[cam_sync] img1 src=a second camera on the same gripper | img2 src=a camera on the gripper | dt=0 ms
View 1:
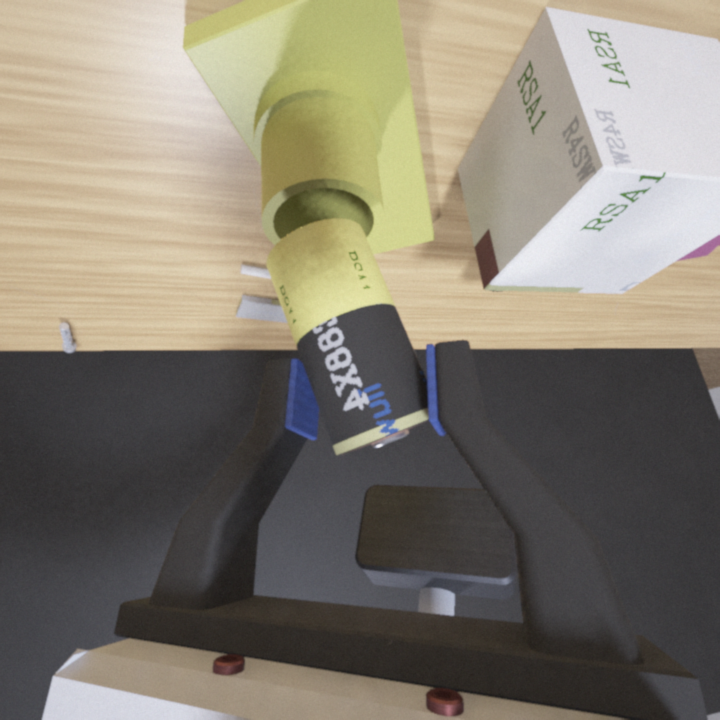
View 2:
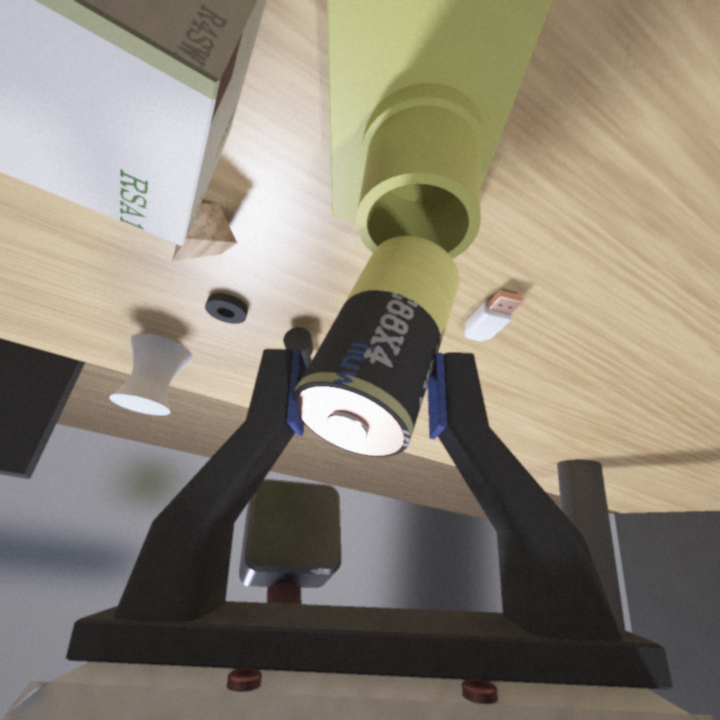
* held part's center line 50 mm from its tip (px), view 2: (348, 423)
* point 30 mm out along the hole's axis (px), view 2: (409, 317)
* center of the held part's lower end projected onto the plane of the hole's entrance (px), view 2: (415, 243)
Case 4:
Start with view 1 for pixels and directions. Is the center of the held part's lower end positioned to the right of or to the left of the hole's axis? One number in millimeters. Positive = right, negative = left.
-2.8
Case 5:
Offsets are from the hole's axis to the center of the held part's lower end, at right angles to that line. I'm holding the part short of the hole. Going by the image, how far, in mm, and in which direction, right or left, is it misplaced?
2.8 mm, left
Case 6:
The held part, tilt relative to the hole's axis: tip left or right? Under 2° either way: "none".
left
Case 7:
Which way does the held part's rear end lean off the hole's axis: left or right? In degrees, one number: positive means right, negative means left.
+17
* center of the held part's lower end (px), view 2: (412, 276)
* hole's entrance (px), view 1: (324, 225)
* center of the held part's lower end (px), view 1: (315, 250)
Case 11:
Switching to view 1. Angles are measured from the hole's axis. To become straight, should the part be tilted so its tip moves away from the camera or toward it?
It should be tilted so its tip moves away from the camera.
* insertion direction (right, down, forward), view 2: [0.13, -0.89, 0.44]
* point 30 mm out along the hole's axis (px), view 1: (331, 322)
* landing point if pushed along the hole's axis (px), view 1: (313, 210)
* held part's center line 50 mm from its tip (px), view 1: (389, 436)
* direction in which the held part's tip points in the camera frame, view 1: [-0.36, -0.91, 0.18]
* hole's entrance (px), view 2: (416, 226)
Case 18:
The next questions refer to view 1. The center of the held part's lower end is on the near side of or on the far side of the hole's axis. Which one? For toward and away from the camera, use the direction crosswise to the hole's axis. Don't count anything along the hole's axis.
near side
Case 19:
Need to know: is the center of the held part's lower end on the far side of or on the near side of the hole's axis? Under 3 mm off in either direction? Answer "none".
near side
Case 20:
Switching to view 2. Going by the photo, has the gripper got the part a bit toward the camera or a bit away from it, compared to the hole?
A bit away from the camera, 6.6 mm.
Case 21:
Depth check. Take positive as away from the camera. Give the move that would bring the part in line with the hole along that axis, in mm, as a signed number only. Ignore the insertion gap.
-6.6
